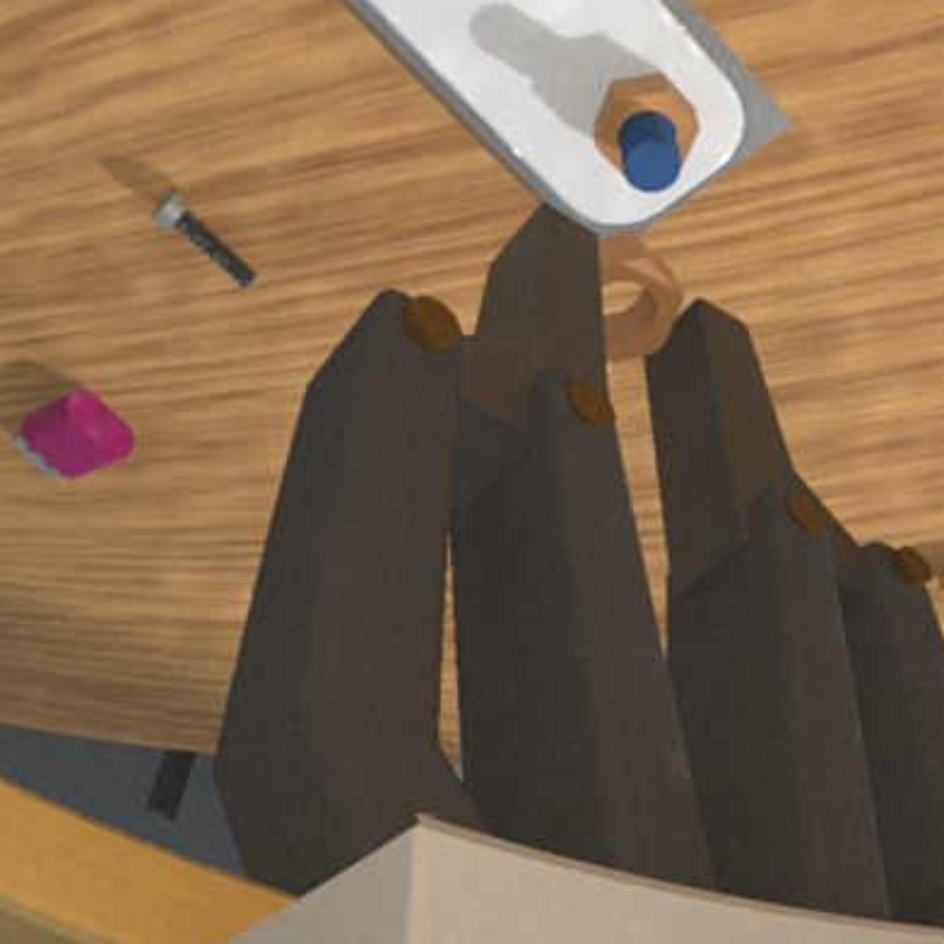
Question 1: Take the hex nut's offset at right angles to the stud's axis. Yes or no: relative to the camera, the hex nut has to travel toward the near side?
Yes

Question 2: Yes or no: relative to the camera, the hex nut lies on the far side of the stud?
Yes

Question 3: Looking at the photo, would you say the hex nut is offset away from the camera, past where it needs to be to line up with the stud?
Yes

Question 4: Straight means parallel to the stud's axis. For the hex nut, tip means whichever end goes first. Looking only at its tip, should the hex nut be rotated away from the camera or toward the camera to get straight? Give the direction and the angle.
Toward the camera, 4.4°

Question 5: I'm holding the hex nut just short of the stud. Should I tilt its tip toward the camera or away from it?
Toward the camera.

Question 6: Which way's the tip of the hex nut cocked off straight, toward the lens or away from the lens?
Away

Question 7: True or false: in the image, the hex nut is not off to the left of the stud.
False

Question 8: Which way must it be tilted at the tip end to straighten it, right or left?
right

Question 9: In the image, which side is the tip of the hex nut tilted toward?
Left

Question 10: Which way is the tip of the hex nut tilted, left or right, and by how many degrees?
Left, 8.3 degrees
